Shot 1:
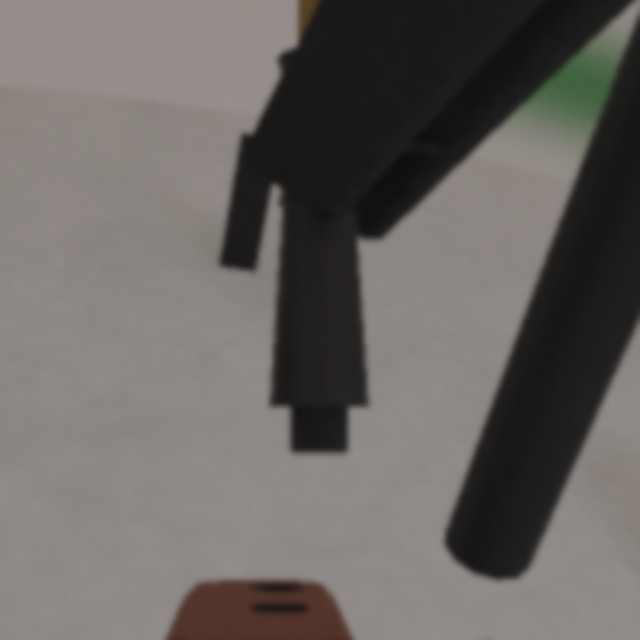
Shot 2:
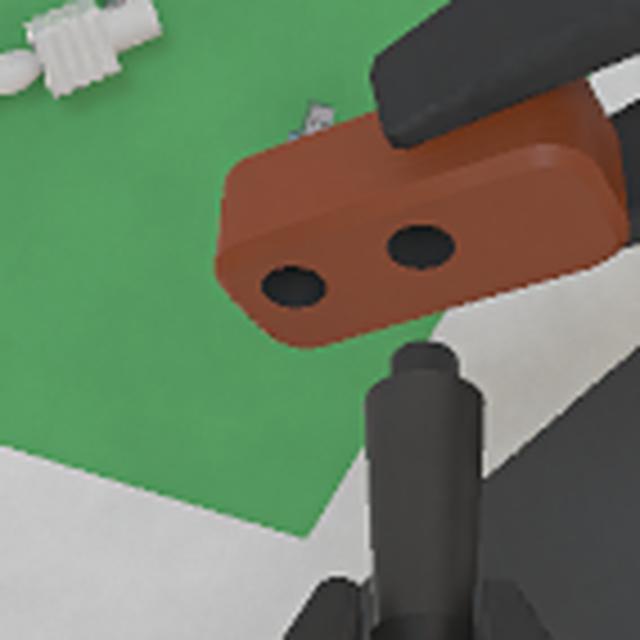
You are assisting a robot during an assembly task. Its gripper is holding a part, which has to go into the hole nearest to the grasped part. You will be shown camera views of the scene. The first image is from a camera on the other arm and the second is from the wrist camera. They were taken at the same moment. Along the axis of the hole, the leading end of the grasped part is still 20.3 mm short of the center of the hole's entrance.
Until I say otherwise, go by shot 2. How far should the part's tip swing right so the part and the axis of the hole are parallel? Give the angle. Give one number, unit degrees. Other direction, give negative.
0
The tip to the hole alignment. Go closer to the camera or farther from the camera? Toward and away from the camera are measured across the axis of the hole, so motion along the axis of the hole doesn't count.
Farther
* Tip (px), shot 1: [319, 452]
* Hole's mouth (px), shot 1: [279, 607]
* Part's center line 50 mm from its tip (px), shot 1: [317, 73]
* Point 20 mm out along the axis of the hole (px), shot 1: [280, 454]
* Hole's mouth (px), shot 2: [420, 247]
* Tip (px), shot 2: [424, 359]
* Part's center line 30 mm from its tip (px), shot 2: [424, 618]
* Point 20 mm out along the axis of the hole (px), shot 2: [420, 387]
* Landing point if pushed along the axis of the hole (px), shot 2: [424, 216]
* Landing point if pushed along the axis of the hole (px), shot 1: [317, 611]
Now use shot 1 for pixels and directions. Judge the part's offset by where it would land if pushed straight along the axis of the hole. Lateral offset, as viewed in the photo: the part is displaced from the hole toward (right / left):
Right
